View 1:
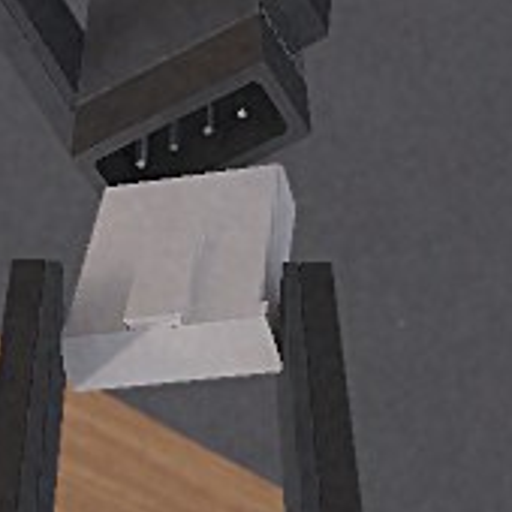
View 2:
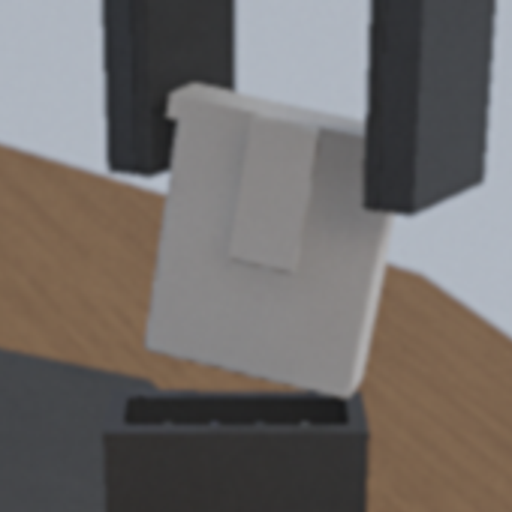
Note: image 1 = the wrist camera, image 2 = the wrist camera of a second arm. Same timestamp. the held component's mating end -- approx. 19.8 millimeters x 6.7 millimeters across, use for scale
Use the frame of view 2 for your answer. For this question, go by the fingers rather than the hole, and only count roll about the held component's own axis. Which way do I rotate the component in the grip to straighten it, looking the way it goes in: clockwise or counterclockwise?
clockwise
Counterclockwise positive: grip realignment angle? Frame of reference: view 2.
-17°
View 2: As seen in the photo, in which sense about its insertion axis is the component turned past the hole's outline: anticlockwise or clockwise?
clockwise
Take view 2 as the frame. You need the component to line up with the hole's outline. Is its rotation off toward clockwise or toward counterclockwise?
It's off toward clockwise.
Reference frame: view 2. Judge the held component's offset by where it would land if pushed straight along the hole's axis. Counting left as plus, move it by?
1.5 mm
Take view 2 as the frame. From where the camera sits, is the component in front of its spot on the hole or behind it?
behind
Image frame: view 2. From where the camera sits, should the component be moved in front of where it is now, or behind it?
in front
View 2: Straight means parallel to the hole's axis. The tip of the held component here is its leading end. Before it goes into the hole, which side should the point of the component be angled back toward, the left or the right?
It should be angled back toward the right.
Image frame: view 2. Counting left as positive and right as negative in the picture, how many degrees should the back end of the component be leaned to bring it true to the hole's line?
9°
